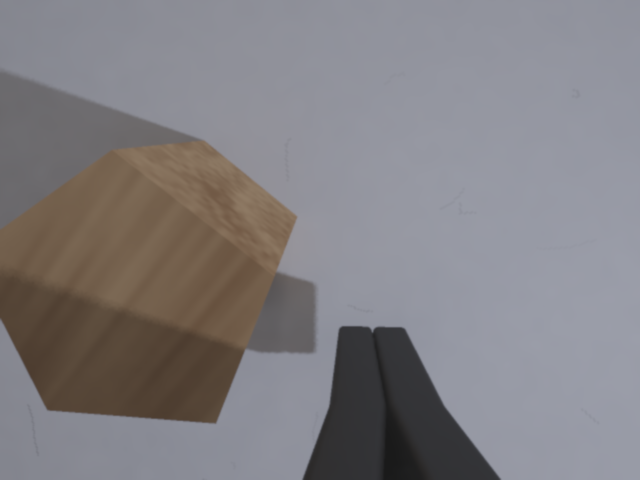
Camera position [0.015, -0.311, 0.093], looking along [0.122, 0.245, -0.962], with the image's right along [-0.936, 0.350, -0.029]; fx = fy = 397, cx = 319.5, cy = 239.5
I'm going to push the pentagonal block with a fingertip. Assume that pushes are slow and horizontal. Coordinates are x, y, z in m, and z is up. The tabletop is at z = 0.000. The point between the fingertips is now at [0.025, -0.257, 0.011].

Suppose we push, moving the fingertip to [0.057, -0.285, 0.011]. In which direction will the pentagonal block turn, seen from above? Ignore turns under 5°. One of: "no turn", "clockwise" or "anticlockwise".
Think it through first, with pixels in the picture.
The push goes from [370, 364] to [196, 304].
In the picture, it goes mostly left.
The center of mass is at [174, 265]. Projected to the push's height, it's at [190, 252].
The push's line passes below the center of mass.
Pushing left, below the center of mass, turns it clockwise.
Answer: clockwise

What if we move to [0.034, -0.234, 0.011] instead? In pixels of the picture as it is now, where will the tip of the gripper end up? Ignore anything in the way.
[364, 450]

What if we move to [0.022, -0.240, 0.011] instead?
[404, 418]

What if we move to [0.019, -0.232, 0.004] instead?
[418, 419]

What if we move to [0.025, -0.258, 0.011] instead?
[368, 358]
